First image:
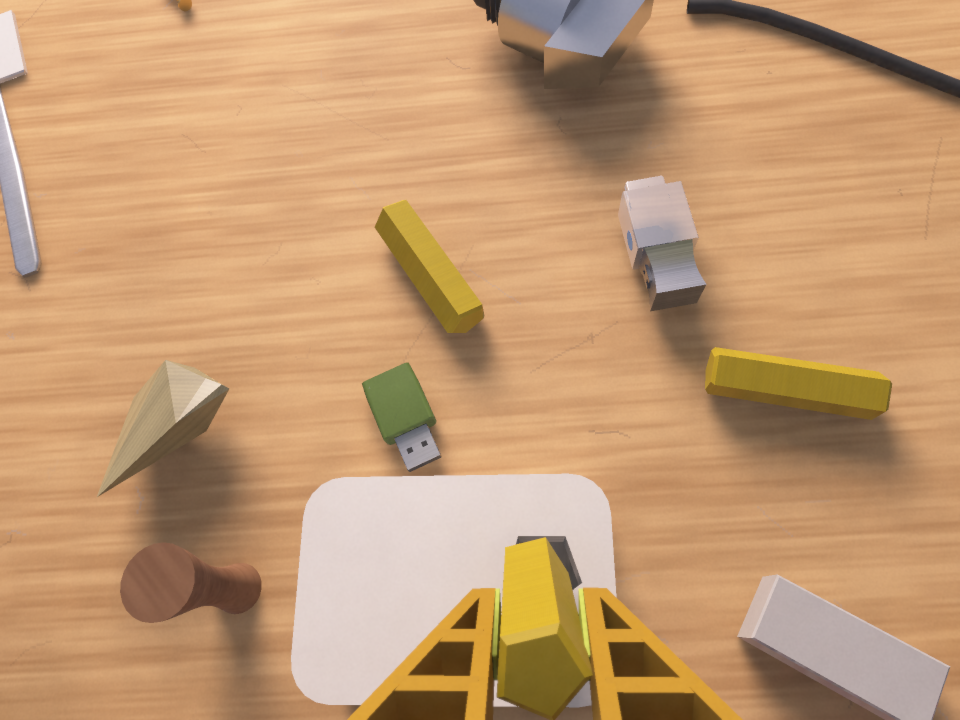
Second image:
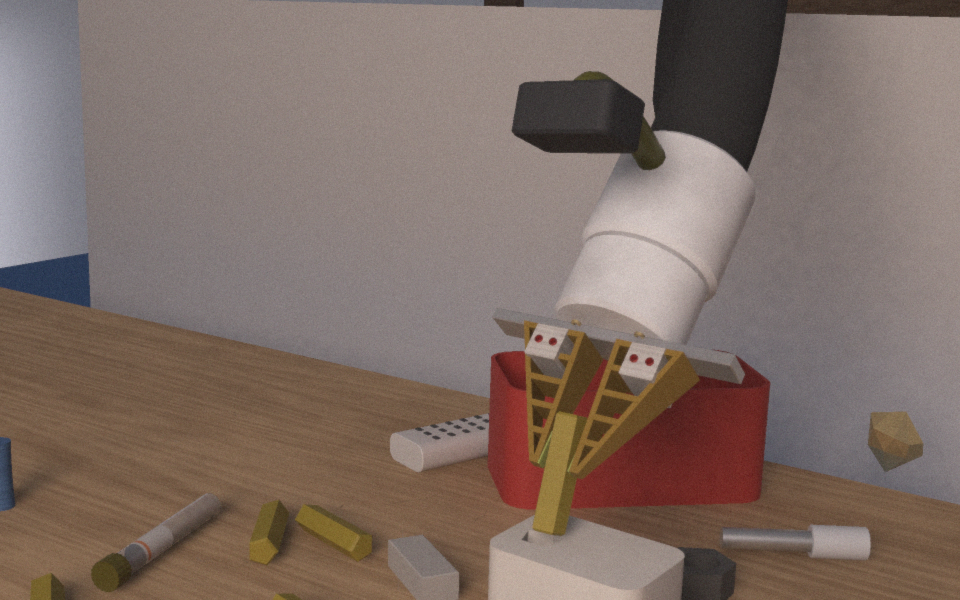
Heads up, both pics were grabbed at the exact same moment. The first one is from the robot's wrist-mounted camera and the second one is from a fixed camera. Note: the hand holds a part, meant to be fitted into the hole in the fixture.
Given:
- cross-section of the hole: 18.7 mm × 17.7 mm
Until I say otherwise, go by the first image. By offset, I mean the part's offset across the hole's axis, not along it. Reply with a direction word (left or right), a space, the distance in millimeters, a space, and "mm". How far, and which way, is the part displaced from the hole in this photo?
left 2.4 mm

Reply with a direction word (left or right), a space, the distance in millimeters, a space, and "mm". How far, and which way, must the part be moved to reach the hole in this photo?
right 2.4 mm

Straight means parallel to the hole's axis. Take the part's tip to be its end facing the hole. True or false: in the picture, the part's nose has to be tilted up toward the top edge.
False

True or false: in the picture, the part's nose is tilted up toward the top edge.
True

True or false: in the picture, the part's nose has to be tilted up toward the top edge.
False

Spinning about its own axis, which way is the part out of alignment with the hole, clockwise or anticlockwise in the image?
It's out anticlockwise.

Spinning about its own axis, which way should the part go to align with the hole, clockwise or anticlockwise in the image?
It should go clockwise.

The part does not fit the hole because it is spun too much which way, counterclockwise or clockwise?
counterclockwise
